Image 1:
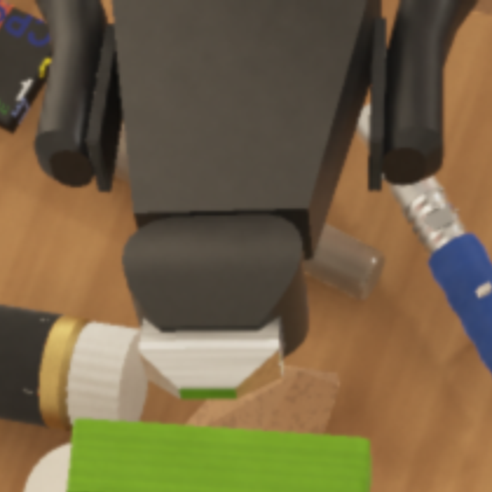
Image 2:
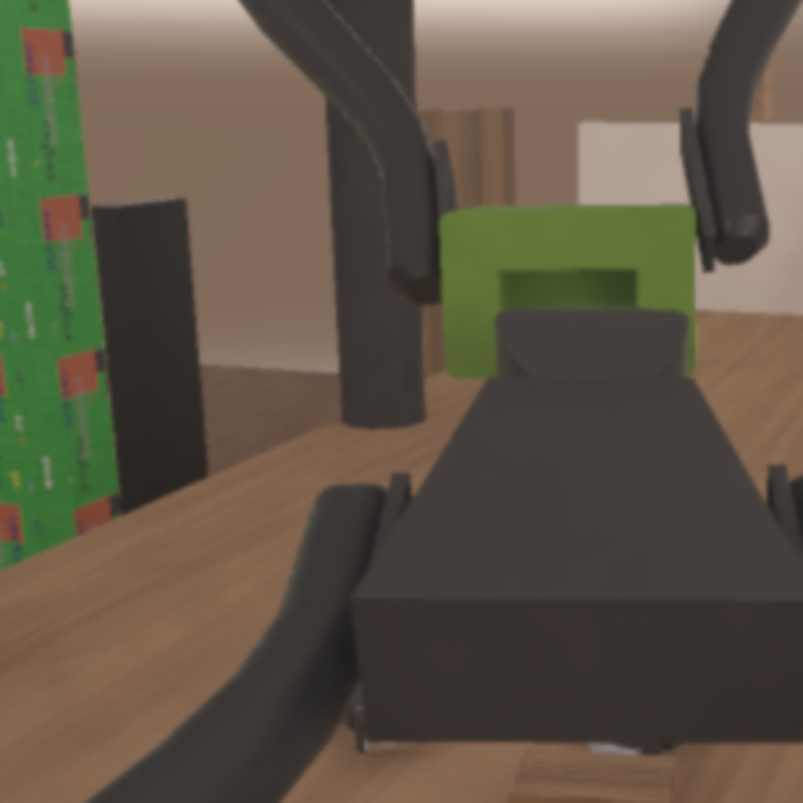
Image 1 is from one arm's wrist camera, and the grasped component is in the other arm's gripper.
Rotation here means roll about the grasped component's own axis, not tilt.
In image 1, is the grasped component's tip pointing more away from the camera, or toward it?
toward

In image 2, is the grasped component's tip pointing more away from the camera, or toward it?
away

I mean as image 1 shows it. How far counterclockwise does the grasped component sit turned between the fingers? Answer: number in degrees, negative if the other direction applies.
2

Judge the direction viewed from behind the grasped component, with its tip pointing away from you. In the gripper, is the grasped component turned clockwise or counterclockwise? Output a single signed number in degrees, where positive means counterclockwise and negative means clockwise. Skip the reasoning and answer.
-2
